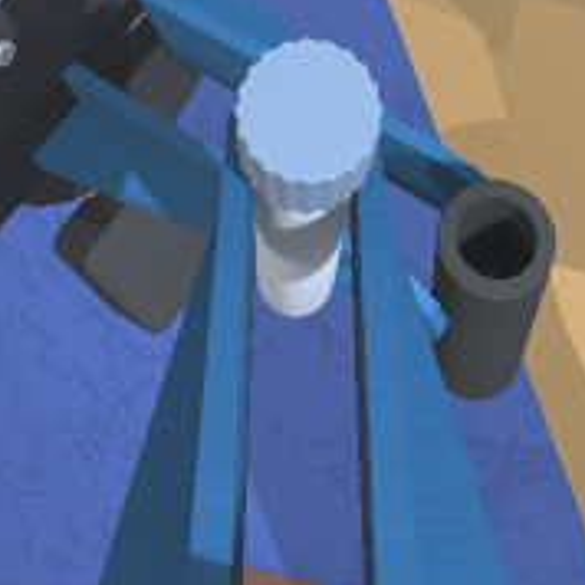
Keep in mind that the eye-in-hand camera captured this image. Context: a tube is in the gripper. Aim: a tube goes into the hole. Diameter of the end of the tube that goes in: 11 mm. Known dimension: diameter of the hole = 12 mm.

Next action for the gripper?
Tilt the tube's rear end 4 degrees left and 5 degrees away from the camera, pivoting on its tip. Move the tube 29.0 mm right and 8.3 mm away from the camera. Then guide it straight in.
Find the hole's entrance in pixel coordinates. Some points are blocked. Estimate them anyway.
[496, 237]
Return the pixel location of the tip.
[295, 276]
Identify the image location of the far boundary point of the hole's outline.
[496, 197]
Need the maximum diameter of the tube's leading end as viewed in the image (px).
73
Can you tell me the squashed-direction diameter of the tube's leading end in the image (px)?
68
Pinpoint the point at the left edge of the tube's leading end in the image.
[261, 274]
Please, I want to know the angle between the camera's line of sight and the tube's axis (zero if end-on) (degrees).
10
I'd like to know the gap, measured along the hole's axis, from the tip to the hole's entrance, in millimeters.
3.7
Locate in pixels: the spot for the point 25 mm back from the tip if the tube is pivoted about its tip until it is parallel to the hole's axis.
[286, 221]
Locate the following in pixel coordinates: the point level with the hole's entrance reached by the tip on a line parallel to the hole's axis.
[296, 284]
